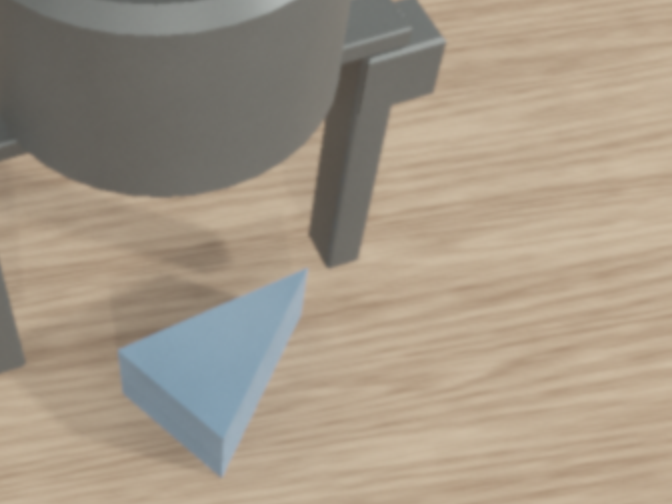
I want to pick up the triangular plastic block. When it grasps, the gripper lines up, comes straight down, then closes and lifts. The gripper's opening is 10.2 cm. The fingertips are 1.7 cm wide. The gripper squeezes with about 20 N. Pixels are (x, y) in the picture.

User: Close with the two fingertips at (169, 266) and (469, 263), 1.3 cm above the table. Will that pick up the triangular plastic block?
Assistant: No.
